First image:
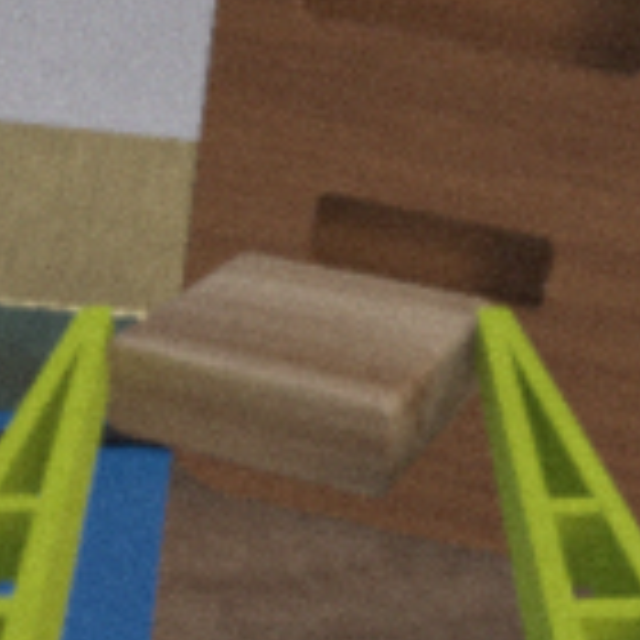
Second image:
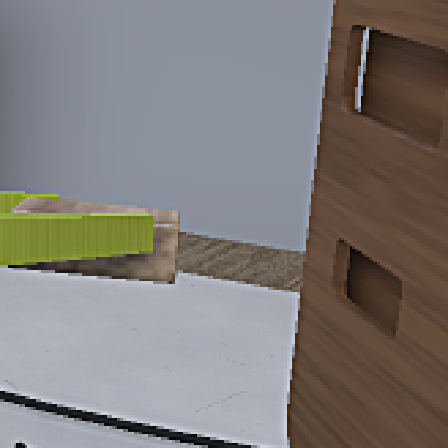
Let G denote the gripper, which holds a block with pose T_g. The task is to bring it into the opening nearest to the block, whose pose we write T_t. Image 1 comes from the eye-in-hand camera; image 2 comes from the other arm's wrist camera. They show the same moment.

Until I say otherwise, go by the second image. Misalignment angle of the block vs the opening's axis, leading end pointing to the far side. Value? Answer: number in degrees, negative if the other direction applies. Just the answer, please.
-14

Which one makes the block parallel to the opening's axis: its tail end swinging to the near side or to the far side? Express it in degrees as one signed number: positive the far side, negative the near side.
-14

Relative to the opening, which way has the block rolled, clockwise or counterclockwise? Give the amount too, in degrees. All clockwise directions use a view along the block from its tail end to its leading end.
7 degrees counterclockwise

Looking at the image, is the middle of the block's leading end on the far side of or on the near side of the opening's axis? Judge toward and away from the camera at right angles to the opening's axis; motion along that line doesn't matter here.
Far side

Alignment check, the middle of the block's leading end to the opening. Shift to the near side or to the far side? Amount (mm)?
2 mm to the near side

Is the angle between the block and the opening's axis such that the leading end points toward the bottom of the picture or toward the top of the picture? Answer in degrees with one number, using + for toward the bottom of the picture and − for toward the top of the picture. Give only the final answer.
4

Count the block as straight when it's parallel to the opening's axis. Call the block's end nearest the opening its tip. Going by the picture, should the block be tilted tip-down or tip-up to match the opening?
tip-up

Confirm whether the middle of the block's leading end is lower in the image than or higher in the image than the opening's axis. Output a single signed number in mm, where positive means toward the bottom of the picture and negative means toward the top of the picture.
-5

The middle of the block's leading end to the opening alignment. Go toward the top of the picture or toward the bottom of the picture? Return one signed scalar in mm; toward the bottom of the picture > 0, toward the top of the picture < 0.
5
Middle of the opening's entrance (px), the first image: x=429, y=254
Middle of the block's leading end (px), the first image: x=360, y=317
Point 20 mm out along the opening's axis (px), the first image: x=403, y=338
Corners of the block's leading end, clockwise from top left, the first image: x=237, y=249, x=495, y=300, x=488, y=387, x=236, y=332
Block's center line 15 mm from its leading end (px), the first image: x=283, y=382
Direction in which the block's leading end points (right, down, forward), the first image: [0.45, -0.32, 0.83]
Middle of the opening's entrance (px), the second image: x=364, y=288
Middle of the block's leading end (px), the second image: x=177, y=245
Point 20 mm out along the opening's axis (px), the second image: x=229, y=286
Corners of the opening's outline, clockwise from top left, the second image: x=337, y=236, x=403, y=280, x=394, y=346, x=330, y=295
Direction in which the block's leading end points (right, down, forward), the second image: [1.00, 0.10, 0.00]
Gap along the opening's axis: 27 mm
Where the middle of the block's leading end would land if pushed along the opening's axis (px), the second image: x=359, y=250
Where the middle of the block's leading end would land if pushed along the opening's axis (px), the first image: x=402, y=206
